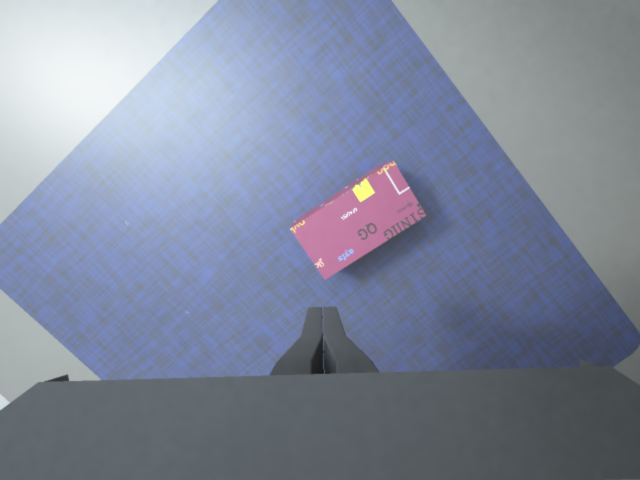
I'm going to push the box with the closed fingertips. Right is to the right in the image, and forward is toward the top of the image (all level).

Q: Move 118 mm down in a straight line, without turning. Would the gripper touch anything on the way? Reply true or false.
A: true
